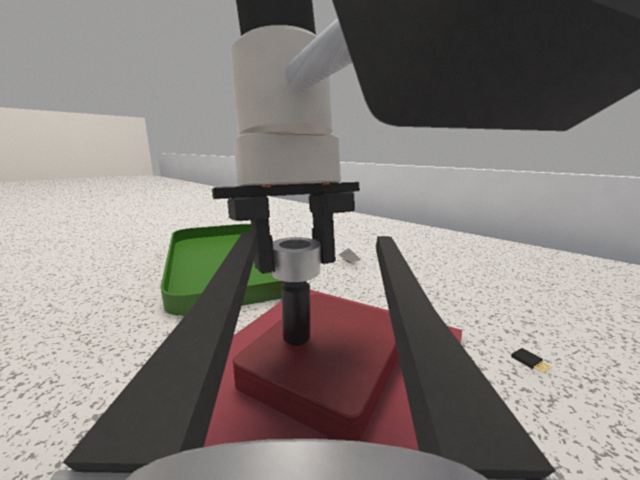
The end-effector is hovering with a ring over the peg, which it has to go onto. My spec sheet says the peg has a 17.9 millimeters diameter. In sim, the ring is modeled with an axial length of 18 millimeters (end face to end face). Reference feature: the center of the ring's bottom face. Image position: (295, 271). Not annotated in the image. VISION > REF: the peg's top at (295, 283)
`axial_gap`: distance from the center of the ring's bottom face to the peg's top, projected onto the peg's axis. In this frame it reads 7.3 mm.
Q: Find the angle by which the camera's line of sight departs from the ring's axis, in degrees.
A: 67°
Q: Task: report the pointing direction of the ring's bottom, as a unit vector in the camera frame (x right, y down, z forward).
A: [-0.01, 0.96, 0.29]
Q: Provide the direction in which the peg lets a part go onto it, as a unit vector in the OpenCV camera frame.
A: [-0.01, 0.96, 0.29]
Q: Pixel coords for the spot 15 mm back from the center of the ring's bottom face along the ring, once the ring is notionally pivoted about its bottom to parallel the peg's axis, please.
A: (295, 248)
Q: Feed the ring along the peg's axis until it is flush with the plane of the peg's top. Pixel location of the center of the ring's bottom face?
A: (295, 283)
